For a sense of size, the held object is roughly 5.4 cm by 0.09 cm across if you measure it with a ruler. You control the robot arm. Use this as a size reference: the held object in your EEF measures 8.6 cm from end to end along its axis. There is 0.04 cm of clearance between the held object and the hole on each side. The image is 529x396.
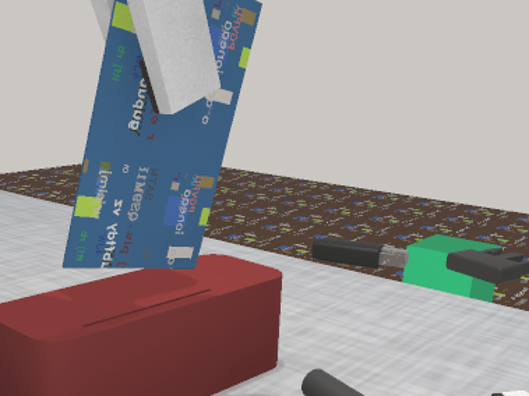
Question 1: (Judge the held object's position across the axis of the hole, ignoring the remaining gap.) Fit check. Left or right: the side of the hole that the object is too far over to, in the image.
Left

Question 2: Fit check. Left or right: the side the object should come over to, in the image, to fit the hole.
Right

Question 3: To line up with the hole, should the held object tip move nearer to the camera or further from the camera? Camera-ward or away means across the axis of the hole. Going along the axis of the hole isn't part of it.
Further

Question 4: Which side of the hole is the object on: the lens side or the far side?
the lens side

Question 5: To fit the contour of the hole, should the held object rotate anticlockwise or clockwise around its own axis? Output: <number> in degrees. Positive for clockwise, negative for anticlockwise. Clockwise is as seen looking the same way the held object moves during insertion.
0

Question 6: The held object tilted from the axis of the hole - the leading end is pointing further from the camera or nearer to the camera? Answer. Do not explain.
Nearer

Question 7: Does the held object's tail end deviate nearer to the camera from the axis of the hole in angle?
No

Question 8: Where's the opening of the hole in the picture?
(151, 306)

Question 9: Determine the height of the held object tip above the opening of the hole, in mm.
14.7 mm

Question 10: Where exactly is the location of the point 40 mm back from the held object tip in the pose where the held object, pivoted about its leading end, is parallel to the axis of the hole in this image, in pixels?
(131, 137)

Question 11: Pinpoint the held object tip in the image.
(134, 268)

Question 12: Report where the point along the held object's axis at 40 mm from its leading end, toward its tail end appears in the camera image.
(163, 141)

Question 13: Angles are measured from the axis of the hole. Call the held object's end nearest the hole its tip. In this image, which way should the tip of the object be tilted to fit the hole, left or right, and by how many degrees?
Right, 13 degrees

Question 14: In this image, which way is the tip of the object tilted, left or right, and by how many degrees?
Left, 13 degrees

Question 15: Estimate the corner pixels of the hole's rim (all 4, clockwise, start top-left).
(83, 324), (207, 289), (210, 290), (86, 326)

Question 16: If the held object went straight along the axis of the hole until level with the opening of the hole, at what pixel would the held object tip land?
(135, 312)

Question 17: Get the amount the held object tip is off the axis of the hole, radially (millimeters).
7.8 mm
